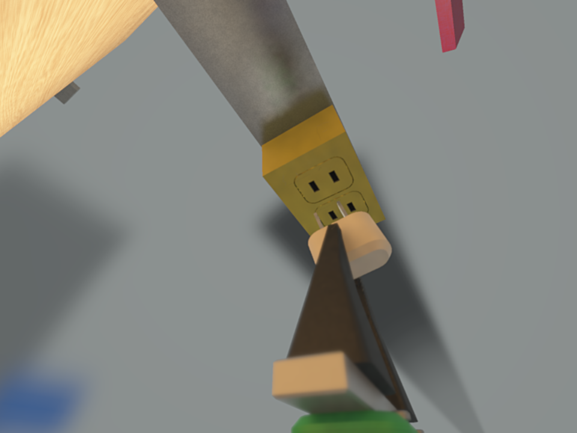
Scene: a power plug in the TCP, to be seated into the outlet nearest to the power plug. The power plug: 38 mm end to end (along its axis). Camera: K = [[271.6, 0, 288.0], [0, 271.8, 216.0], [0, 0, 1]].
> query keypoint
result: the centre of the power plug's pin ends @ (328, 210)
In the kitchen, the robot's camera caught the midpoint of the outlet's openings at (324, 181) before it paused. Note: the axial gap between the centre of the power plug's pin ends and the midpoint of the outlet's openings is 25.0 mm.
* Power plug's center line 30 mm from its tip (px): (350, 253)
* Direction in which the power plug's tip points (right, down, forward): [-0.20, -0.61, 0.77]
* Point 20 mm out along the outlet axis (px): (330, 204)
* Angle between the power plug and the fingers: 14 degrees
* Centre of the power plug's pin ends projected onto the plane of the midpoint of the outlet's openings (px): (320, 181)
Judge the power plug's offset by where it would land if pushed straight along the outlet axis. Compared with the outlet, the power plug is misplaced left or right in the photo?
Left
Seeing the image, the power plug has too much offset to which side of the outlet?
The left
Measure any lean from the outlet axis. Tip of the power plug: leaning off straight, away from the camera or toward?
Away
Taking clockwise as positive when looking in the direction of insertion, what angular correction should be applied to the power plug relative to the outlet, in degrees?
-5°
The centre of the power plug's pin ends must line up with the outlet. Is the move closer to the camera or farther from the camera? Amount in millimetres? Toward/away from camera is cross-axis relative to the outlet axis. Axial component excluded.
Farther, 1 mm
